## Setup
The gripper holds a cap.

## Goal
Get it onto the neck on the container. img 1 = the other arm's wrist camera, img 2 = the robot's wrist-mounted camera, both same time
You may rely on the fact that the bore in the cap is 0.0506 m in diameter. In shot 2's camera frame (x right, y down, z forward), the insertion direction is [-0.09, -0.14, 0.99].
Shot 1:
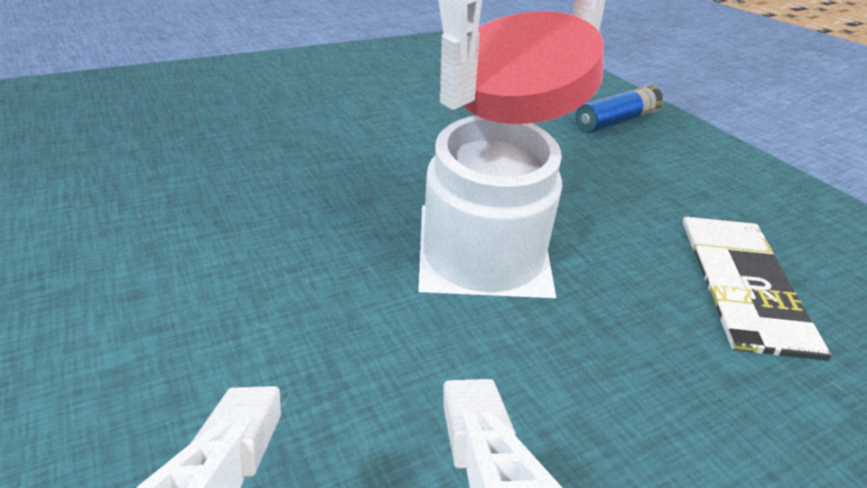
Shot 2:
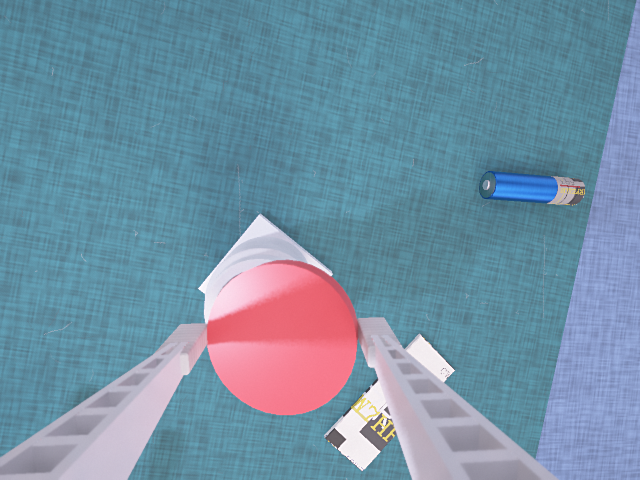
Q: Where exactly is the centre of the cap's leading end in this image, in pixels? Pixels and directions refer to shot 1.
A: (527, 79)

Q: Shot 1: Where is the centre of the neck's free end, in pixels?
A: (498, 146)

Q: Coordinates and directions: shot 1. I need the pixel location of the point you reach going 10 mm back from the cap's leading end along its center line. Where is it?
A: (525, 56)

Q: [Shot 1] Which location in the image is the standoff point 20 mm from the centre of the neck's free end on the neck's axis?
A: (504, 101)

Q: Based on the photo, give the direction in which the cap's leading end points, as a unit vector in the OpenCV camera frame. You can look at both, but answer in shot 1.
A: [0.19, 0.66, 0.72]

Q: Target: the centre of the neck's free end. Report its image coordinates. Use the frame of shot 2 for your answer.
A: (259, 312)

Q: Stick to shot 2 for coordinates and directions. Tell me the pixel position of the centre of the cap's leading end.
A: (287, 329)

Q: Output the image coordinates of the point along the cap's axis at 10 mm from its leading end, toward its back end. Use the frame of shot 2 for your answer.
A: (280, 338)

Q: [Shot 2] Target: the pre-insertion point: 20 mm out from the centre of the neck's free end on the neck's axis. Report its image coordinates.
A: (255, 330)

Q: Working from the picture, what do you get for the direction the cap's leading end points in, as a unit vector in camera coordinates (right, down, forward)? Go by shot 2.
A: [0.15, -0.07, 0.99]

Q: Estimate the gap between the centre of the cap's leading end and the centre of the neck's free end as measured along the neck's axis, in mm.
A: 25

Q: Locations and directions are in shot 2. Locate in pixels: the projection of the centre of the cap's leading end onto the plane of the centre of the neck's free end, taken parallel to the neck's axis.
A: (287, 308)

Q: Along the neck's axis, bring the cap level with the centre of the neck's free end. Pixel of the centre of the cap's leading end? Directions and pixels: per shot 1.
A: (518, 134)

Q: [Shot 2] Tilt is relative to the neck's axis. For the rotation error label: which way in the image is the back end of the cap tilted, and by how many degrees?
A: Left, 14°

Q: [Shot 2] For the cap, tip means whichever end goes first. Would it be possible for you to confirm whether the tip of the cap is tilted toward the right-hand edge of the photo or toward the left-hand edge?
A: It is tilted toward the right-hand edge.

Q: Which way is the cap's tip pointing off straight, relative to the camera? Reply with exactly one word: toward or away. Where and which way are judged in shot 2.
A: away

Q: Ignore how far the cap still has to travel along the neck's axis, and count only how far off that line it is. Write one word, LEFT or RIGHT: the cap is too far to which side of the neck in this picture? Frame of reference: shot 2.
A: RIGHT

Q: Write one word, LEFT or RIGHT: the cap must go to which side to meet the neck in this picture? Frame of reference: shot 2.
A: LEFT

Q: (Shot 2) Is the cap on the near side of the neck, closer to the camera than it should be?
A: Yes

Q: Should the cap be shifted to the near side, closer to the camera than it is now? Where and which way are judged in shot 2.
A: No

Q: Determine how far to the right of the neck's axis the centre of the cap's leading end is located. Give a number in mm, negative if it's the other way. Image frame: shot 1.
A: 7

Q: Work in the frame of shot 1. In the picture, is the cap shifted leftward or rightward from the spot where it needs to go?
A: It's shifted rightward.

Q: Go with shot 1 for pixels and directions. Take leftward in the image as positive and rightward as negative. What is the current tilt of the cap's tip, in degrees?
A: -12°

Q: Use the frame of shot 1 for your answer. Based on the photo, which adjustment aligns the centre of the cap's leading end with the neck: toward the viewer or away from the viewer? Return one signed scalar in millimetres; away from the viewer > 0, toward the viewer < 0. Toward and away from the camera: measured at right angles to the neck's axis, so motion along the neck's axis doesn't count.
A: -11
